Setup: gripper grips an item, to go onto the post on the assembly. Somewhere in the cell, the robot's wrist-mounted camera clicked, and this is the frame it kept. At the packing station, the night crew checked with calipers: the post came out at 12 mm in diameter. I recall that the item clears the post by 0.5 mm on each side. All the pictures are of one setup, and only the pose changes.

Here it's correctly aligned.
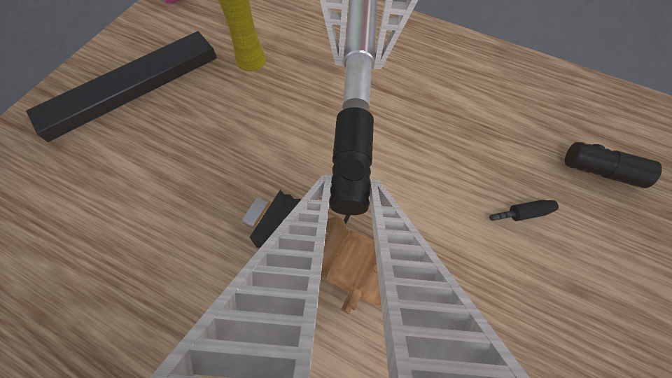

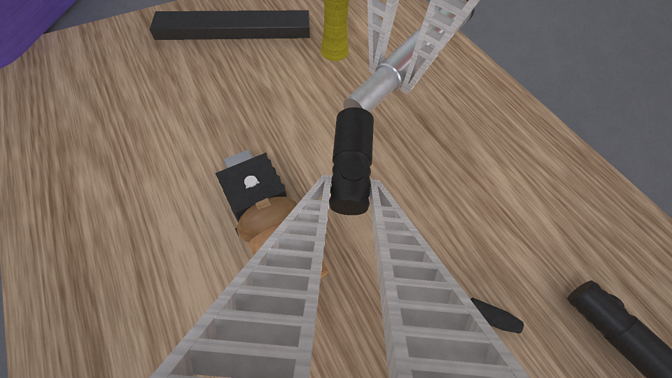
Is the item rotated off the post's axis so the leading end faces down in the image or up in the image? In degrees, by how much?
up, 32 deg
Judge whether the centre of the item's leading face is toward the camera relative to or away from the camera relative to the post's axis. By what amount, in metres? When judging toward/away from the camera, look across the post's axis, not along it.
toward, 0.0025 m
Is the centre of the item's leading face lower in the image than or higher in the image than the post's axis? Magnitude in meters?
lower, 0.0032 m
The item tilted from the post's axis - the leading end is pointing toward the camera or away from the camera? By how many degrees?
away, 13 deg
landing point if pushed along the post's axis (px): (361, 113)

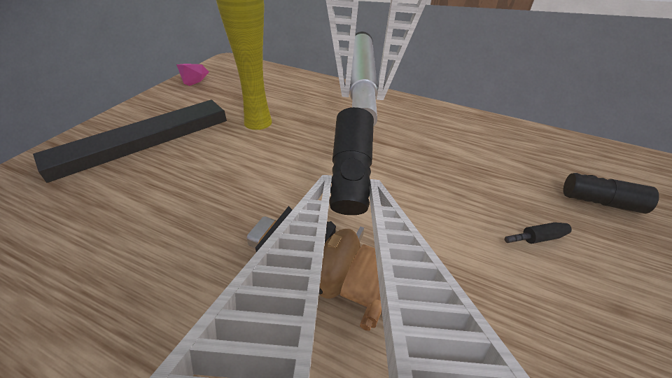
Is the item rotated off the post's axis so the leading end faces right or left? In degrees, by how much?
right, 4 deg
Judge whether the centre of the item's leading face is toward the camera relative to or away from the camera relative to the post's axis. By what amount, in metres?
toward, 0.0072 m
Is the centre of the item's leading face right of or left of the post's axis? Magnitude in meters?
left, 0.0043 m
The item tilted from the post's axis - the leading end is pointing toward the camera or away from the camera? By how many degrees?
toward, 21 deg
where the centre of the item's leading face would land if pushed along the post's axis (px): (355, 105)

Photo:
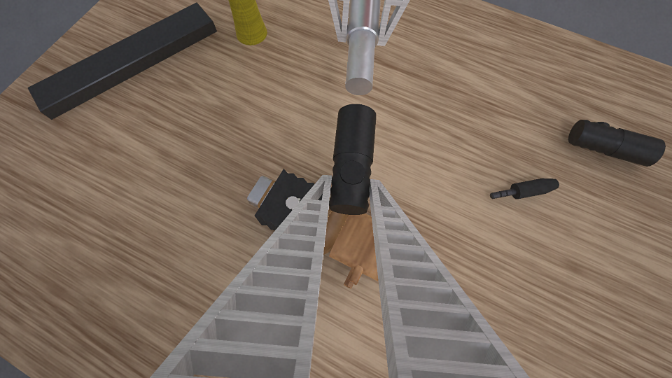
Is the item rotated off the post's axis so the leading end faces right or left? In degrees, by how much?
right, 1 deg
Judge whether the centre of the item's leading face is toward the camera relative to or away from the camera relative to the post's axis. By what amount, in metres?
toward, 0.0004 m
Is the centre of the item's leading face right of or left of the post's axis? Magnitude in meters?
right, 0.0002 m
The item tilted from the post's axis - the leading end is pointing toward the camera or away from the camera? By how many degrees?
toward, 3 deg
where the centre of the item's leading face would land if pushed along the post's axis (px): (359, 86)

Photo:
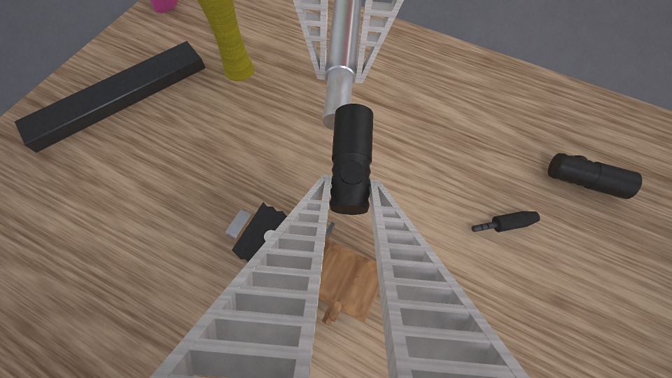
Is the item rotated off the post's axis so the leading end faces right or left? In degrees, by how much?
left, 1 deg
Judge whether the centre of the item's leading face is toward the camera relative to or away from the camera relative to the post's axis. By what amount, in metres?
toward, 0.0089 m
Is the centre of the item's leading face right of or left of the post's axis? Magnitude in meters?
right, 0.0076 m
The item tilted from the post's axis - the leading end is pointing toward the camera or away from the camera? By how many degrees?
toward, 8 deg
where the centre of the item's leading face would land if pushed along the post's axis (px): (354, 110)

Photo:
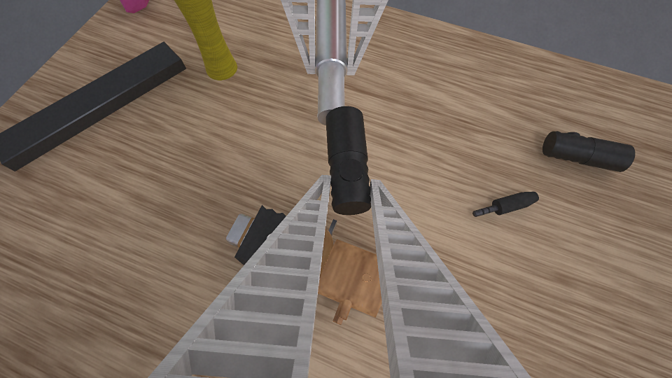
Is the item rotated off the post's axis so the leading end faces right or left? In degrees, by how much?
left, 3 deg
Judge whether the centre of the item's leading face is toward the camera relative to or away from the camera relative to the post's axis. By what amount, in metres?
toward, 0.0011 m
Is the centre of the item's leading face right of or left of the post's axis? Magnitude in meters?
right, 0.0056 m
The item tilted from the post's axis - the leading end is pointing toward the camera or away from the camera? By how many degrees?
0 deg
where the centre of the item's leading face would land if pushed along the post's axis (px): (344, 116)

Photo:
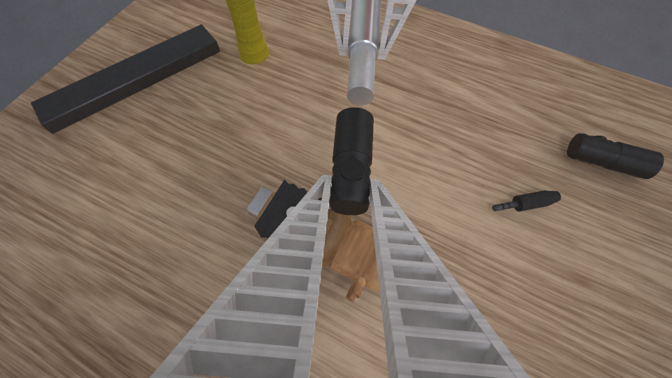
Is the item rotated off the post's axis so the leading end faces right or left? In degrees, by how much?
0 deg
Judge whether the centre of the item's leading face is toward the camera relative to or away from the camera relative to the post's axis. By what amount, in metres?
away, 0.0014 m
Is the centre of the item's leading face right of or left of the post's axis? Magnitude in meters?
left, 0.0016 m
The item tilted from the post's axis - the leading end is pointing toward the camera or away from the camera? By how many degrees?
0 deg
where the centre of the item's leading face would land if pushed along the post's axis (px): (356, 98)

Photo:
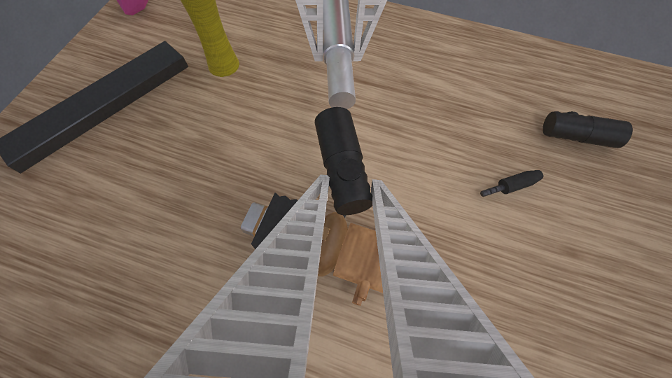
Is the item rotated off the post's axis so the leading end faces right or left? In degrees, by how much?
left, 8 deg
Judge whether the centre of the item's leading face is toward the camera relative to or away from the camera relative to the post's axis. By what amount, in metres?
toward, 0.0003 m
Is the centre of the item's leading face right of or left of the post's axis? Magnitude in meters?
left, 0.0047 m
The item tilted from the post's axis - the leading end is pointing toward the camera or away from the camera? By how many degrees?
toward, 1 deg
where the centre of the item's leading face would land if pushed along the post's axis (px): (331, 101)
